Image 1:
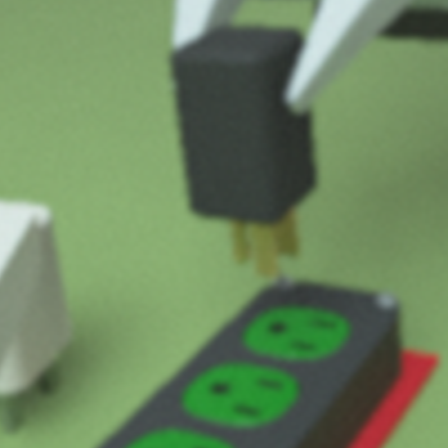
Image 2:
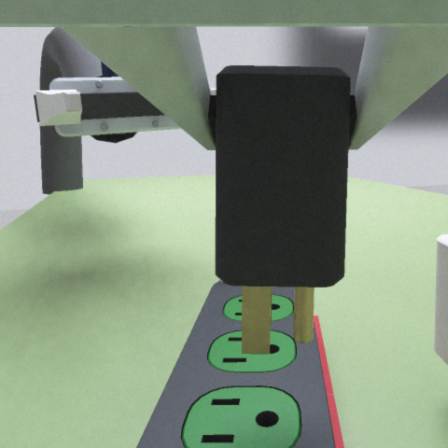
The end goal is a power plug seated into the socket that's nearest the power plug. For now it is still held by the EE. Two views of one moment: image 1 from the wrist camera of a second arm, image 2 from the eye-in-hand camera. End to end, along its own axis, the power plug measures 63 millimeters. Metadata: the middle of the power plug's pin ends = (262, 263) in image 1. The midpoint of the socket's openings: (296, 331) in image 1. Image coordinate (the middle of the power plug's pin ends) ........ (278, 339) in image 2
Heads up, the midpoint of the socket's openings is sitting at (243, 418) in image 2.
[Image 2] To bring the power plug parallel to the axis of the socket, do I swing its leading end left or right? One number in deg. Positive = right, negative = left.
1.2
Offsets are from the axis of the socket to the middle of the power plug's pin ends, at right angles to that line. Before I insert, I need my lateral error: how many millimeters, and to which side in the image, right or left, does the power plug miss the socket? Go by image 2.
8.8 mm, right
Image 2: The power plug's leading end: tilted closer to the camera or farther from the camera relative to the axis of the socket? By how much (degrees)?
0.1° farther
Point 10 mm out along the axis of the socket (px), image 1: (294, 300)
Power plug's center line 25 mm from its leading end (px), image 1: (252, 177)
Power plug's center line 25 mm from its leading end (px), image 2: (280, 237)
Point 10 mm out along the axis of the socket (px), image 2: (242, 379)
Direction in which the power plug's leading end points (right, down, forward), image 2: [-0.02, 1.00, 0.08]
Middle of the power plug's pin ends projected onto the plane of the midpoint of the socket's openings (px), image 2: (279, 417)
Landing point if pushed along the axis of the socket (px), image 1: (267, 327)
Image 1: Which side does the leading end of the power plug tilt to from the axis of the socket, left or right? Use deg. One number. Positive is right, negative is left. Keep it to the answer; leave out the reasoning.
1.1
